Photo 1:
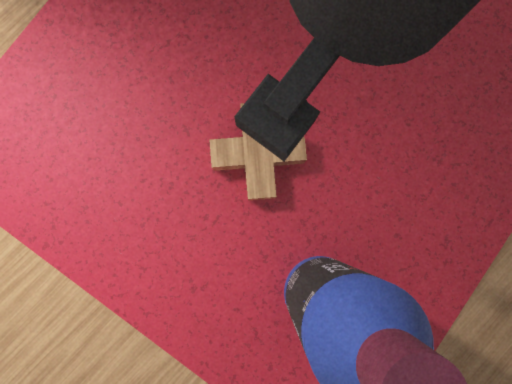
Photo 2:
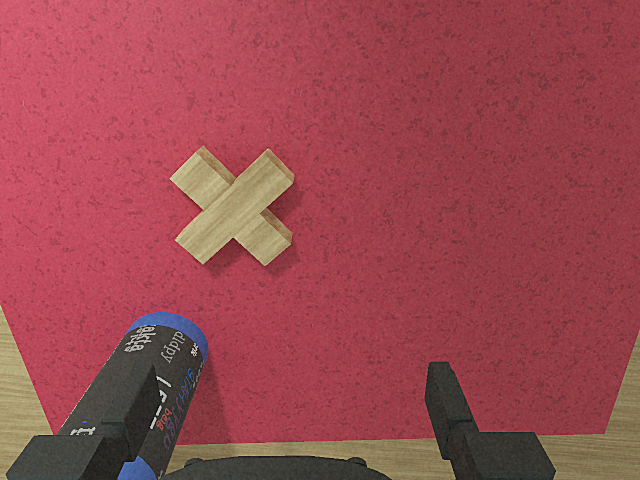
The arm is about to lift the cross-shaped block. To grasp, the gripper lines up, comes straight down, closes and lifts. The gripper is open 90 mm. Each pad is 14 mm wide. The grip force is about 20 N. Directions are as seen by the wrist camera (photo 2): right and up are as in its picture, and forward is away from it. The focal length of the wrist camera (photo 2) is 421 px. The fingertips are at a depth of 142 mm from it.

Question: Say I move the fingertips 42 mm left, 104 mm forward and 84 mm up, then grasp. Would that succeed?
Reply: Yes.
